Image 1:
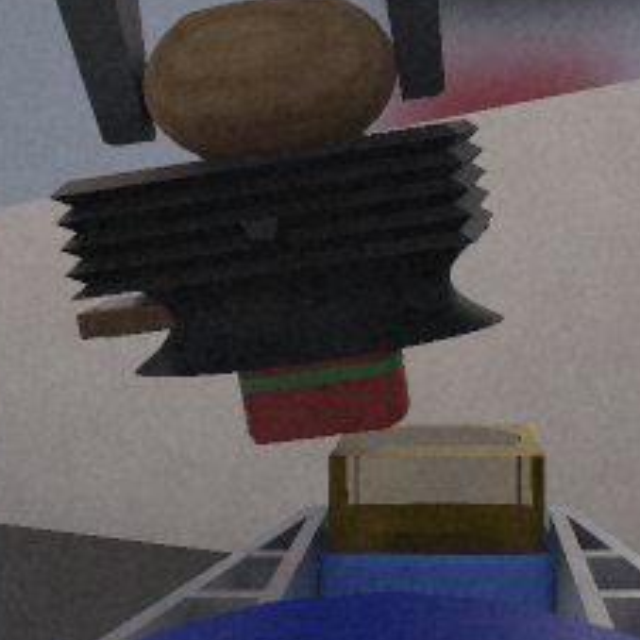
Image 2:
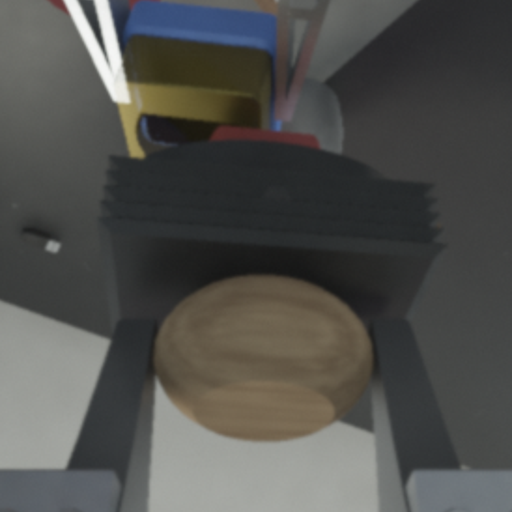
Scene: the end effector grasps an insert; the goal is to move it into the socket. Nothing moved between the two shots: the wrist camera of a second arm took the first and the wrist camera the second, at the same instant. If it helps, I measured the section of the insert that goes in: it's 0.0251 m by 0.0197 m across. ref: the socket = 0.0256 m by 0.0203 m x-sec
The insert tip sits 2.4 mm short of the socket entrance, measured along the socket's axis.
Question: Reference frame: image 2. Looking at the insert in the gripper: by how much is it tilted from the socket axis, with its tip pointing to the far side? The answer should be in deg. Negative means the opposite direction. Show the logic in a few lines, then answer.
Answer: If it were straight, the insert would be seen about 47° from end-on
It's seen about 39° from end-on
Its rear end leans 47 - 39 = 8° to the near side, so its tip points to the far side
So: 8

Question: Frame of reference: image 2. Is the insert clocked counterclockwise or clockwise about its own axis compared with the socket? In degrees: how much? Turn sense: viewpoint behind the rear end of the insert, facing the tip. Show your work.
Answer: Across its tip, its midline runs from (209, 151) to (317, 160)
Matched to the socket, that would run from (209, 155) to (317, 156)
So it's rolled about 6° clockwise
So: clockwise, 6°

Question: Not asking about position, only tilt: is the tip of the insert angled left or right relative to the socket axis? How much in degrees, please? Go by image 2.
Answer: left, 7°

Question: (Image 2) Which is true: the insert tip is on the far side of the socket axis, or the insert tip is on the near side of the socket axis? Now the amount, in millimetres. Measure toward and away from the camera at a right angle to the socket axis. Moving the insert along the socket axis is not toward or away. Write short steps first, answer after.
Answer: Image 2: tip at (263, 156), socket at (192, 144)
Image 1: tip at (331, 423), socket at (438, 438)
Let g be the gap along the axis, d the offset away from image 2's camera, and s the offset to the right in image 2
s ≈ 15.8 mm
In image 2 it looks -2.3 mm out along the axis: 0.74 g + 0.67 d - 0.05 s = -2.3
In image 1 it looks 2.2 mm out along the axis: 0.99 g + 0.16 d + 0.04 s = 2.2
Solving: g = 2.4 mm, d = -4.9 mm
So: near side, 4.9 mm
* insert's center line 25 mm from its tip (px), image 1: (304, 265)
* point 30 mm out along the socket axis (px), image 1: (438, 245)
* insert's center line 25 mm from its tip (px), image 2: (263, 240)
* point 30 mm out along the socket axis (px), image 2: (162, 253)
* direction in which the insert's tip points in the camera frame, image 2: [0.00, -0.84, 0.55]
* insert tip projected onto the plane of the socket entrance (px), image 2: (265, 147)
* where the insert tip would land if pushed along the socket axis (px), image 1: (331, 439)
